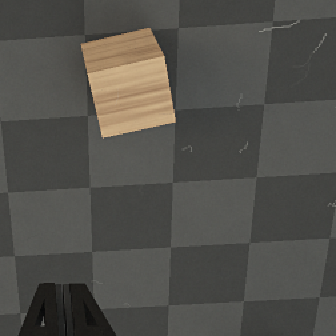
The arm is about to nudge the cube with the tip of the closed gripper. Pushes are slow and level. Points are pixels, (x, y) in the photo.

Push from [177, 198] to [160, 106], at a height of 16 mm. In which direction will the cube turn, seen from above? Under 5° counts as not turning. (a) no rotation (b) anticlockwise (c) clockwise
b
